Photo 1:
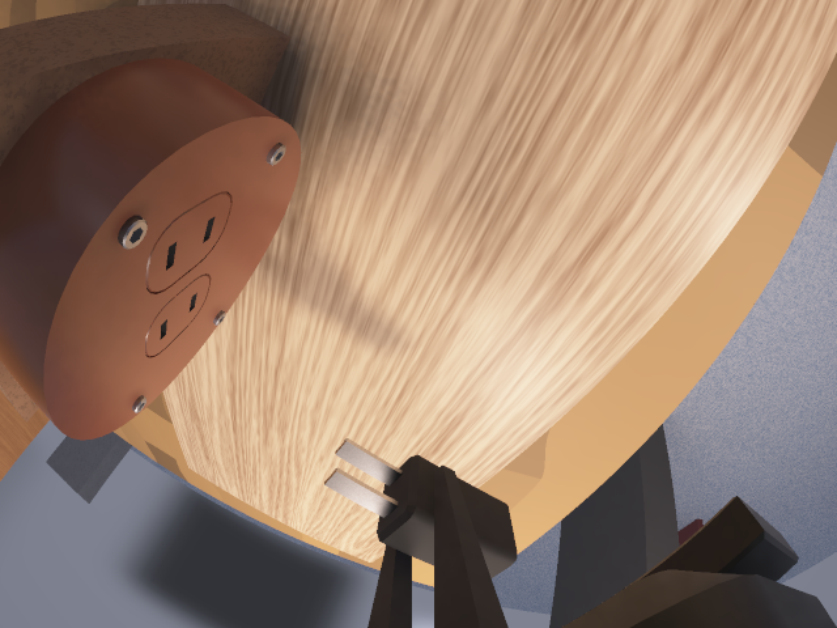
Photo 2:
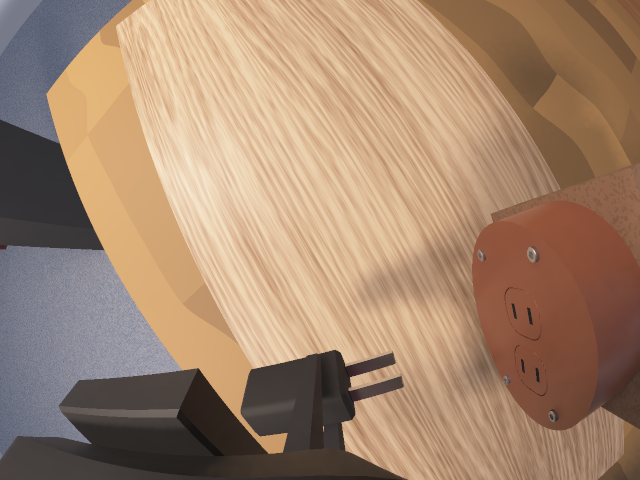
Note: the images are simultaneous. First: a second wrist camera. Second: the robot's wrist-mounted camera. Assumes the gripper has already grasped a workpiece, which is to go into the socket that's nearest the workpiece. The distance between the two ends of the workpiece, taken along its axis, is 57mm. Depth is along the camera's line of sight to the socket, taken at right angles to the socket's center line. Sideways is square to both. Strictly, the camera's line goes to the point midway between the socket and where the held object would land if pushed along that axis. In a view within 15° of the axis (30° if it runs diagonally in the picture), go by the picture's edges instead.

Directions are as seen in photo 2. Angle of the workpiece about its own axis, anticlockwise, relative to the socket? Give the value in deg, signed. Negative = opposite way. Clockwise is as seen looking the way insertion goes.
-22.7

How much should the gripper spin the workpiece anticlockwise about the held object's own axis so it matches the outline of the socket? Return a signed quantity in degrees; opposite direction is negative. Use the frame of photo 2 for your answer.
22.7

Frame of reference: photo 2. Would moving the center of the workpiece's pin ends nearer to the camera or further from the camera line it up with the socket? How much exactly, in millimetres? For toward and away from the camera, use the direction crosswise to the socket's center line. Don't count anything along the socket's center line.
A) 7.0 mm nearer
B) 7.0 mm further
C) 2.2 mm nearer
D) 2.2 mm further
B

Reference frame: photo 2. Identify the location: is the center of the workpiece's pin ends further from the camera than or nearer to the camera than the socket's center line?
nearer
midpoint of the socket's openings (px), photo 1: (178, 315)
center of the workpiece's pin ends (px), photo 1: (335, 459)
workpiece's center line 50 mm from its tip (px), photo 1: (480, 536)
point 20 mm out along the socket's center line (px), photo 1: (234, 360)
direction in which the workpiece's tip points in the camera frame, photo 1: [-0.80, -0.58, -0.15]
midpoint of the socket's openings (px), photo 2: (521, 313)
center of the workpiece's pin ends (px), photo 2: (398, 367)
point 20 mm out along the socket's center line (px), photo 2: (481, 332)
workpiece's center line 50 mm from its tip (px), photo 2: (268, 400)
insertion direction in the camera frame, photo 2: [0.95, -0.30, -0.06]
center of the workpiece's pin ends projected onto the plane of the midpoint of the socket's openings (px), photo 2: (530, 313)
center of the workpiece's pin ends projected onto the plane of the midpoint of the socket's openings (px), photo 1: (161, 334)
